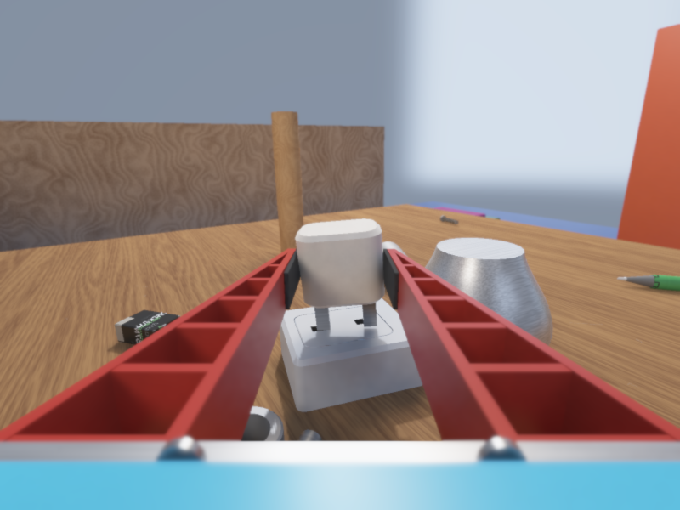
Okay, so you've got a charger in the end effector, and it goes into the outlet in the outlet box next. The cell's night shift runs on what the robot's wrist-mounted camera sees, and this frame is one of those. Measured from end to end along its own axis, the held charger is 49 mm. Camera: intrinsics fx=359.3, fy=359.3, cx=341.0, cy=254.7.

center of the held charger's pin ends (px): [347, 326]
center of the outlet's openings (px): [341, 324]
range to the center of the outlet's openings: 17.8 cm
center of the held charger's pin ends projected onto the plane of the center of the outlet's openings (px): [347, 328]

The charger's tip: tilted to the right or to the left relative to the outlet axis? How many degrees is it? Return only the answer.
right, 4°

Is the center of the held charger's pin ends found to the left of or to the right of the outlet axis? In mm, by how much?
right, 3 mm

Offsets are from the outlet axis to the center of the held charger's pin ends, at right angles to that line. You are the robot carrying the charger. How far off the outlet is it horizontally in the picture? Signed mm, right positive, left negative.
+3 mm

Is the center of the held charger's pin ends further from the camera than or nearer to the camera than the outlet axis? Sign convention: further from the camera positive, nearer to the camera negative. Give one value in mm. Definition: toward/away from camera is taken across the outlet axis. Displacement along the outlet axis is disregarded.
-5

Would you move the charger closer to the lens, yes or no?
No

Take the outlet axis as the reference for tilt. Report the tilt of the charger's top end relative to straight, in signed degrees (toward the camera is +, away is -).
+4°

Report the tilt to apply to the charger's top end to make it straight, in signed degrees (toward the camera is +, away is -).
-4°

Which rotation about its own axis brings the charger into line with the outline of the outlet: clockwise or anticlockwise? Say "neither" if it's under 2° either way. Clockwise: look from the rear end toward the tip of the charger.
anticlockwise

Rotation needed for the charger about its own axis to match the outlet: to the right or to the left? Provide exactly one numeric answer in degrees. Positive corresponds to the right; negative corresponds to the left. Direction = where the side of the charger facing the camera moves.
17

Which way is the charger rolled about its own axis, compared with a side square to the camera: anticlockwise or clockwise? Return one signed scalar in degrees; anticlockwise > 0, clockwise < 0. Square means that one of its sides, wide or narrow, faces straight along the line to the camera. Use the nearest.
-2
